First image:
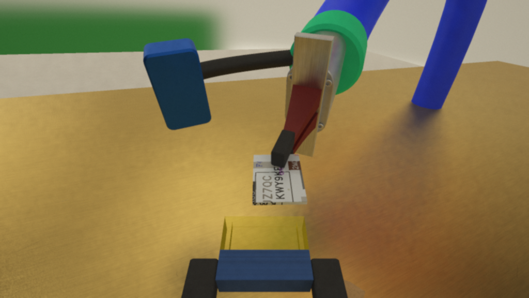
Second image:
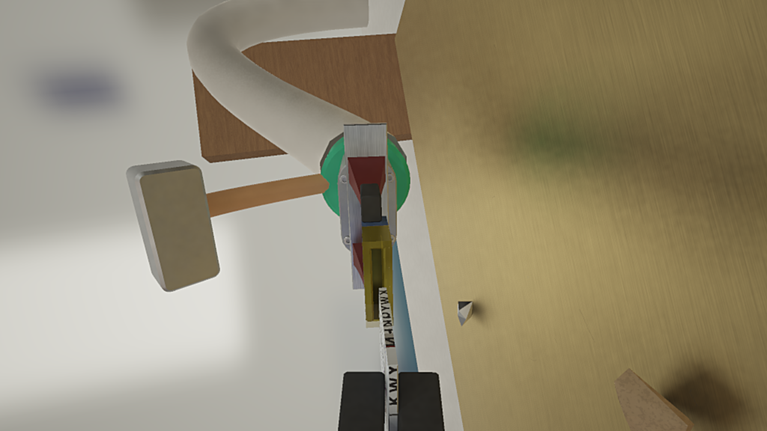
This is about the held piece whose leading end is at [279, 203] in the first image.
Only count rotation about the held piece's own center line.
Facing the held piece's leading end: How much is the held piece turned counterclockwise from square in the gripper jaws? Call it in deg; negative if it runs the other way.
0
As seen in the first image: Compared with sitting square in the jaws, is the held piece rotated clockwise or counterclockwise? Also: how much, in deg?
0°
